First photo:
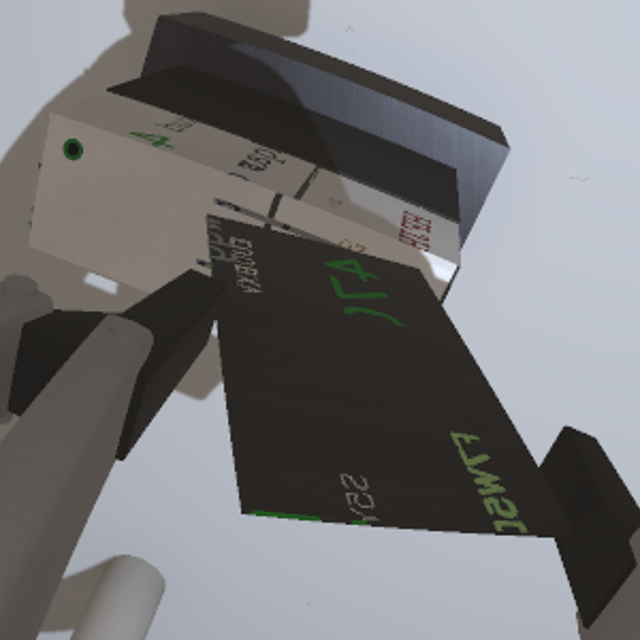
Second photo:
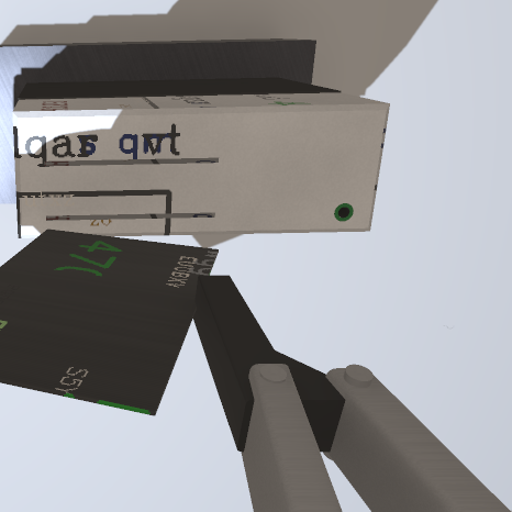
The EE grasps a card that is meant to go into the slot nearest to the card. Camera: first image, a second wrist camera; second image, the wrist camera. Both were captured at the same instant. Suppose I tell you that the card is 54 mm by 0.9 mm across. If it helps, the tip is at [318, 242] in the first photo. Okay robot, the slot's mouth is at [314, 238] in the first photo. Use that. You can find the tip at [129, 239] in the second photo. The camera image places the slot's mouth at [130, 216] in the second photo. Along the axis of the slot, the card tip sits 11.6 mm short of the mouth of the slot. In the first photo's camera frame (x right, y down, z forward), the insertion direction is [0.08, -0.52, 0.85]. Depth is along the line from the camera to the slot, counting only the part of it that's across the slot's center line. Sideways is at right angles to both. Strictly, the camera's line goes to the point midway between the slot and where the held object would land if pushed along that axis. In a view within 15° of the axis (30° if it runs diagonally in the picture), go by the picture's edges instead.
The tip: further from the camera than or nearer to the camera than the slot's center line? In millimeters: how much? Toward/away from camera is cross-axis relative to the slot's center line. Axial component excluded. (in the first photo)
nearer, 4 mm

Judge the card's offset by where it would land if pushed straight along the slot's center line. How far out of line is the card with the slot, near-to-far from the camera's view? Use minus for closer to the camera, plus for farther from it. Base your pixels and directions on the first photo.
-4 mm
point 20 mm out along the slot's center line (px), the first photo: [299, 268]
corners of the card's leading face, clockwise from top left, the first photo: [213, 214], [414, 266], [412, 269], [211, 218]
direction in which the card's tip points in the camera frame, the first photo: [-0.26, -0.61, 0.75]
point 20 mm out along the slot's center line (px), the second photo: [138, 236]
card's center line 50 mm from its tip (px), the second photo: [75, 305]
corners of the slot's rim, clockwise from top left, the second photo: [48, 215], [212, 212], [212, 217], [48, 220]
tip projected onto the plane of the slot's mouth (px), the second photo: [125, 228]
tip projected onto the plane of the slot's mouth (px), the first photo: [325, 226]
